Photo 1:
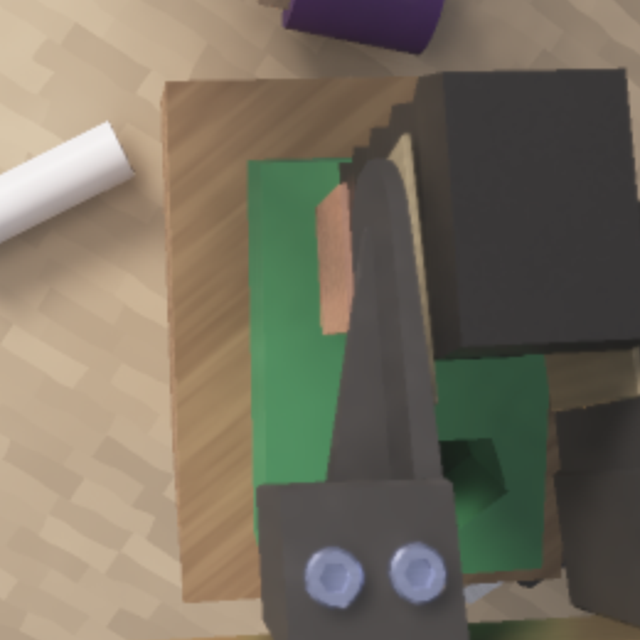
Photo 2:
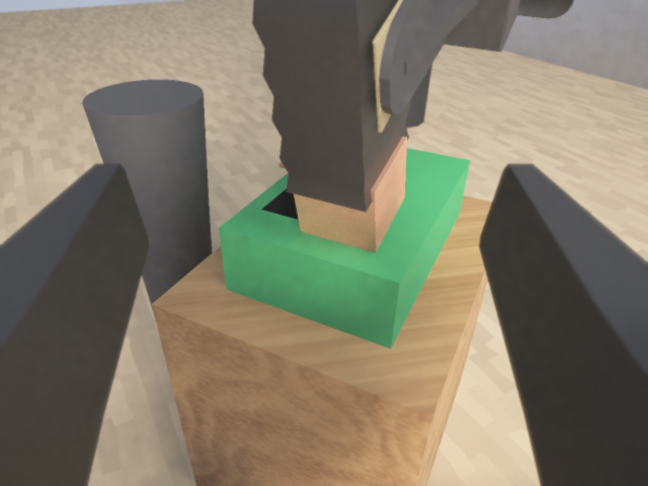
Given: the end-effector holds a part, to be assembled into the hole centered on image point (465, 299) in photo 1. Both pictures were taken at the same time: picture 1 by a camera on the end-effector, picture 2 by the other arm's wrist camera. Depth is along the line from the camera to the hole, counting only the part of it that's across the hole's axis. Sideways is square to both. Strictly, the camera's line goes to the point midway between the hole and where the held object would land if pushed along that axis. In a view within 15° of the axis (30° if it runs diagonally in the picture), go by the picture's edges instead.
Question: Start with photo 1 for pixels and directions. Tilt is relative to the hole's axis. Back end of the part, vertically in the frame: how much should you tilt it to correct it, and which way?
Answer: 13°, down
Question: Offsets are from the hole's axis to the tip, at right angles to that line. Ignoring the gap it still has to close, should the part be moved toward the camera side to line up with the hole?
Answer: No
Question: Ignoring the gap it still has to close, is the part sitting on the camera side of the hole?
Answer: Yes
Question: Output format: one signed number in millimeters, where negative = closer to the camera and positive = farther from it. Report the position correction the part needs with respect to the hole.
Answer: 18
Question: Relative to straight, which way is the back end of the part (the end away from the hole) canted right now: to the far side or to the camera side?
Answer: Camera side
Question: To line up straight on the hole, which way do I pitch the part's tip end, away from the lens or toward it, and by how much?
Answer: Toward the lens, 7°
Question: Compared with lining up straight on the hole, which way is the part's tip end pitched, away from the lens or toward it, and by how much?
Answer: Away from the lens, 7°
